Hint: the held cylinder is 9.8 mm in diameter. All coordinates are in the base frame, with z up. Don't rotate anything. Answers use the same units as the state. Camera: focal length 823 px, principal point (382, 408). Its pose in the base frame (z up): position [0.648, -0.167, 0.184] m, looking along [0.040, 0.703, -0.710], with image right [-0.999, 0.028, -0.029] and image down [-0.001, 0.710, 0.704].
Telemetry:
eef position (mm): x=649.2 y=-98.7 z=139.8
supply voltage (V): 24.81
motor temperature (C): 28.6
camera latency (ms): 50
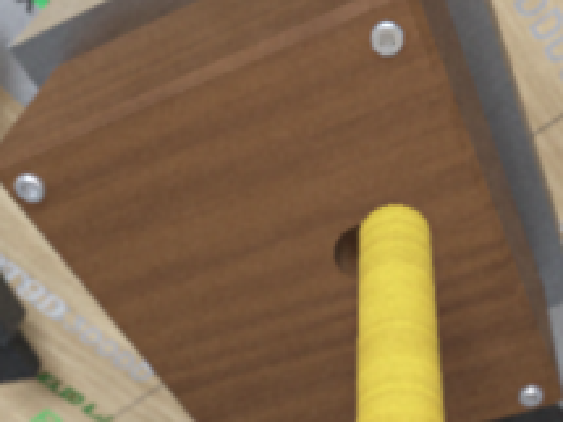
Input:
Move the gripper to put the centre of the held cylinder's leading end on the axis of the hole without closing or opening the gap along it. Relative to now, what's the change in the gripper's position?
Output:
x=5.0 y=14.2 z=0.0
